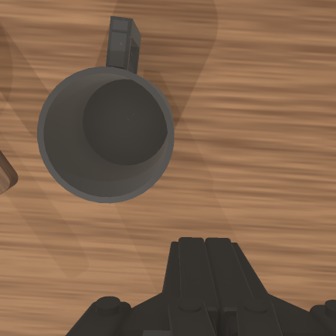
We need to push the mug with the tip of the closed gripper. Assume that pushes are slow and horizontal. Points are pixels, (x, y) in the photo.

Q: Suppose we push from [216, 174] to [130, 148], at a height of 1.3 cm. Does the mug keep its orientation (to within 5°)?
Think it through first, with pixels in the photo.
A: In the photo, it goes mostly left.
The center of mass is at [120, 118]. Projected to the push's height, it's at [125, 115].
The push's line passes below the center of mass.
Pushing left, below the center of mass, turns it clockwise.
Answer: No
